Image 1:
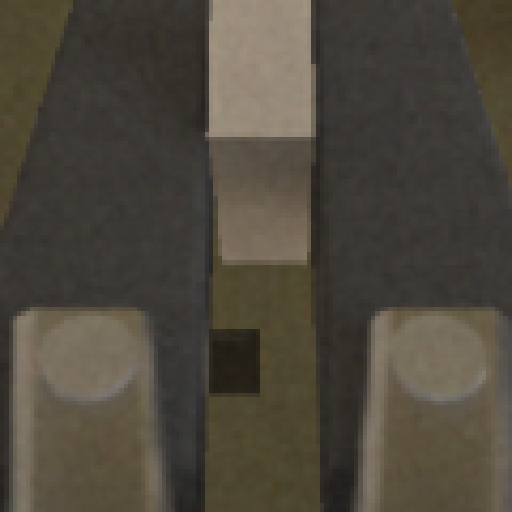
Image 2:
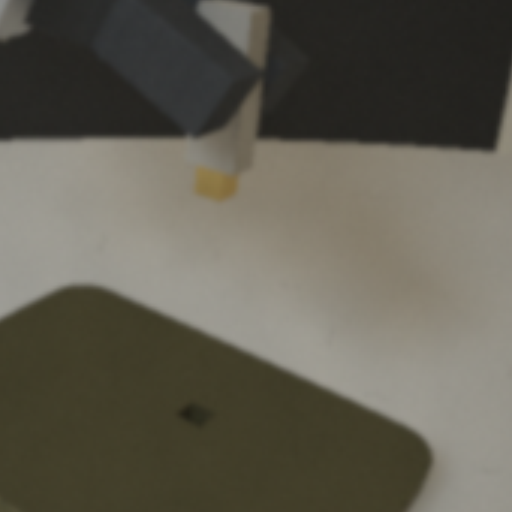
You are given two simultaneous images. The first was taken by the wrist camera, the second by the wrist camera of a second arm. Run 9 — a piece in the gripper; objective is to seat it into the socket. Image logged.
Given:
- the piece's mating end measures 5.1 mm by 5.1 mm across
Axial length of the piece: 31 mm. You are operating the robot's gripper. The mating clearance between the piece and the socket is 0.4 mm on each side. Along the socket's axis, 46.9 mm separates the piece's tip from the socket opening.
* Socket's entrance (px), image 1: [229, 361]
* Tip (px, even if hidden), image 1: [265, 217]
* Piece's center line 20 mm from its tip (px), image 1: [262, 124]
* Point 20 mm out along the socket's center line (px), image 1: [224, 309]
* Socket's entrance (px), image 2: [196, 414]
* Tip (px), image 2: [215, 194]
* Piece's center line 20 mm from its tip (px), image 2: [227, 75]
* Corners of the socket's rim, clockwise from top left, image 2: [175, 414], [192, 401], [216, 414], [200, 427]
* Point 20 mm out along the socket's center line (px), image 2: [209, 327]
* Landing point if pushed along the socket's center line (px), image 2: [185, 422]
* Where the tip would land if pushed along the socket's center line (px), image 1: [265, 362]

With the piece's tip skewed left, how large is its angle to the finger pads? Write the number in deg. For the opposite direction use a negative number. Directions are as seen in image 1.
-1

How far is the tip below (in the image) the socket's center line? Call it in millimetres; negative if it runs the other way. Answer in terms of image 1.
0

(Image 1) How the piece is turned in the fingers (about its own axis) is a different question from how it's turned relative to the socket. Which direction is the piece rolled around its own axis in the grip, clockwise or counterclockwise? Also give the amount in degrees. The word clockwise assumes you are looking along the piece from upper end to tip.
0°

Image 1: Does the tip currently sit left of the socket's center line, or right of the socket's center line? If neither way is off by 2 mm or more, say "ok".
Right

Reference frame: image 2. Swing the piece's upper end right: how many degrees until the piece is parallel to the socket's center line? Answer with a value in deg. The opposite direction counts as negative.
0
